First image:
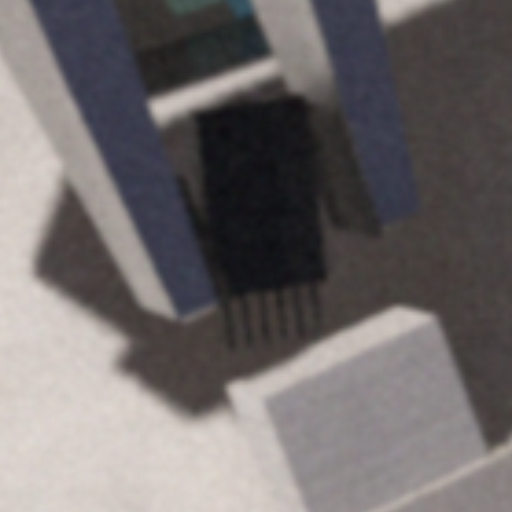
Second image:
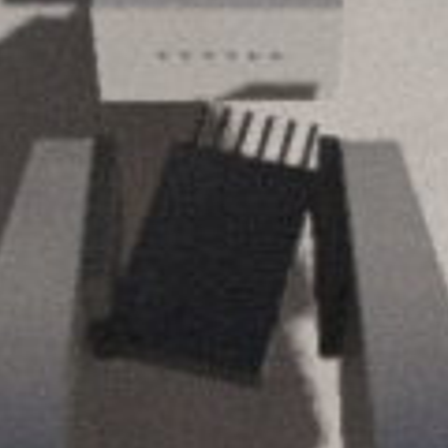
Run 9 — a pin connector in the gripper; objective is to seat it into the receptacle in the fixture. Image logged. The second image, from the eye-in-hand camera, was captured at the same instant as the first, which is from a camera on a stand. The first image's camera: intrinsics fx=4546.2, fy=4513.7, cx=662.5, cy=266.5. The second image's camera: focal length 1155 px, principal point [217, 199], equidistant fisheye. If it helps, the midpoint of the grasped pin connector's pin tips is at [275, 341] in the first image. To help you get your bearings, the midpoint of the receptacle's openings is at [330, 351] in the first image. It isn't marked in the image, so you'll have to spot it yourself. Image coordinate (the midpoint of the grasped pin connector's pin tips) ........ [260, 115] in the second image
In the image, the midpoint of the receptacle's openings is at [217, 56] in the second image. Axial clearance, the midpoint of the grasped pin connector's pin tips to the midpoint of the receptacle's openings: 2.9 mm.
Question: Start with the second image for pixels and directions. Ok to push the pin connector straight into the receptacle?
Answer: No. Swing the pin connector's rear end 15 degrees right, pivoting on its tip. Move the pin connector 4.7 mm left and 6.9 mm towards the camera. Then guide it straight in.
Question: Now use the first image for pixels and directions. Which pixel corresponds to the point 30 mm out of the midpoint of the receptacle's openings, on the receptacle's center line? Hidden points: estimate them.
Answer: [252, 152]
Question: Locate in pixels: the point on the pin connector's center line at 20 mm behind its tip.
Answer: [258, 200]
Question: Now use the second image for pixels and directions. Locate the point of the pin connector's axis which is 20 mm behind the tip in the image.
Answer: [216, 253]
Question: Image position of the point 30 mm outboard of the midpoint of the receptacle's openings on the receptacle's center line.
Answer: [217, 281]
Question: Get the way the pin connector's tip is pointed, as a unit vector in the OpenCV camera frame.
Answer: [0.25, -0.76, 0.60]
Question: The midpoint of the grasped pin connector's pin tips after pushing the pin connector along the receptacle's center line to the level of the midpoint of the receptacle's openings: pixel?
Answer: [259, 96]
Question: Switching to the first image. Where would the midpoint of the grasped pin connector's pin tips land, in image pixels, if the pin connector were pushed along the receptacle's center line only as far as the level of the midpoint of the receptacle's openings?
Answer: [283, 360]
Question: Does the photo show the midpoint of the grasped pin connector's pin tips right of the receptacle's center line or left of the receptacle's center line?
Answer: Left
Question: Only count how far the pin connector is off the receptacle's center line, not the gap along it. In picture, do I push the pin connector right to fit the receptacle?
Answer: Yes
